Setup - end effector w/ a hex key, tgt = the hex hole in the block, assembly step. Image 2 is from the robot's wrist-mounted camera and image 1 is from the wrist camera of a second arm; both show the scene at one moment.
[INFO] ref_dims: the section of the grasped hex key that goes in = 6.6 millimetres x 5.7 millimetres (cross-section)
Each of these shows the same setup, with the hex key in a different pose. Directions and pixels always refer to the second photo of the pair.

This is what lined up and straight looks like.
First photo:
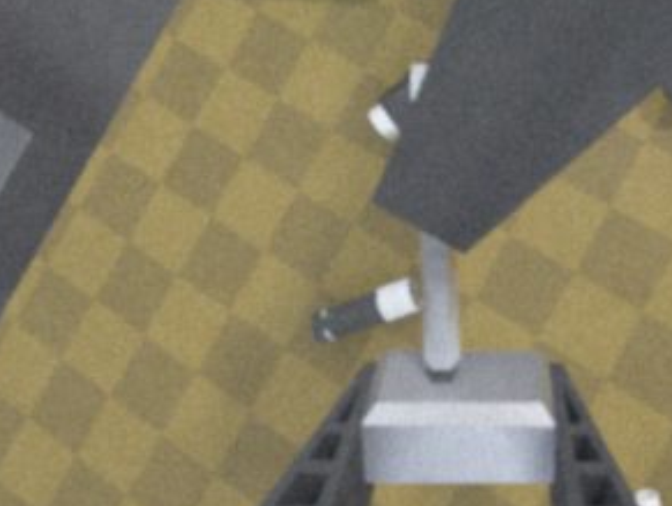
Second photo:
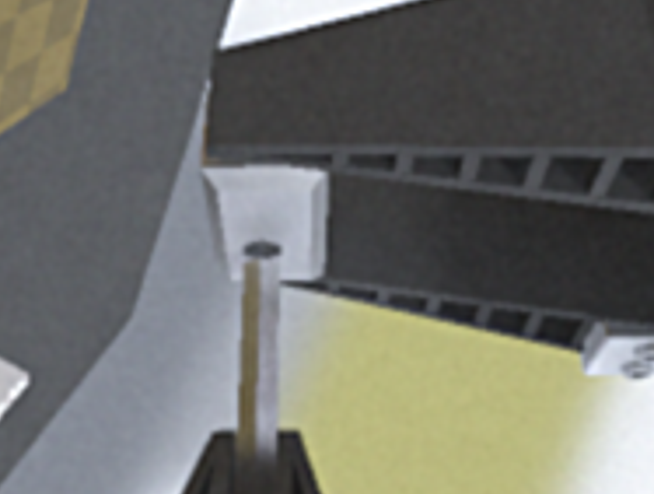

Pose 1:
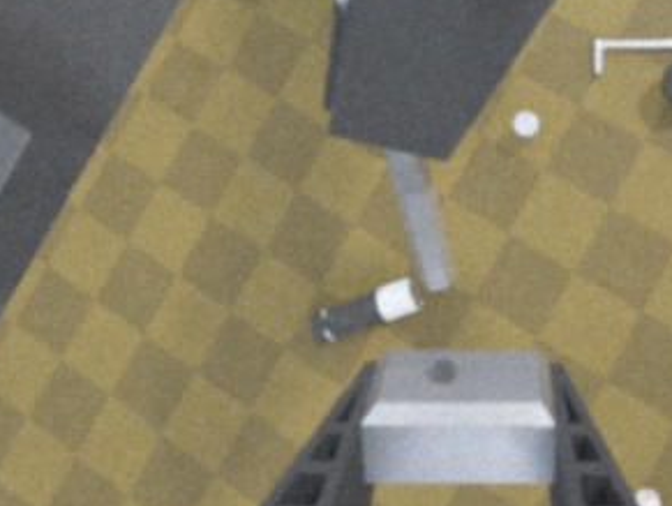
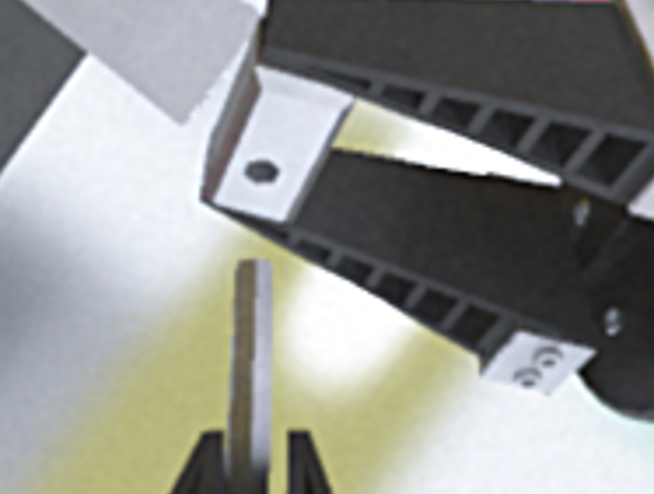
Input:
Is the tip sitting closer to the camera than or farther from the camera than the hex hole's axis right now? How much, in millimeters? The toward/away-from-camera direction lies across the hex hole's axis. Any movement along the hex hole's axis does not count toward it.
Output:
0.1 mm farther
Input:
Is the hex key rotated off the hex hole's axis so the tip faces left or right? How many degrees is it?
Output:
3° left
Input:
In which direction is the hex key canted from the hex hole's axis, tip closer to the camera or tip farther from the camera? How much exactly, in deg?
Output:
11° closer
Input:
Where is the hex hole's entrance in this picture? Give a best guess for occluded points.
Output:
(261, 172)
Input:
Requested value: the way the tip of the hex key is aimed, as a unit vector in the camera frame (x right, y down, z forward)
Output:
[0.00, -0.76, 0.65]
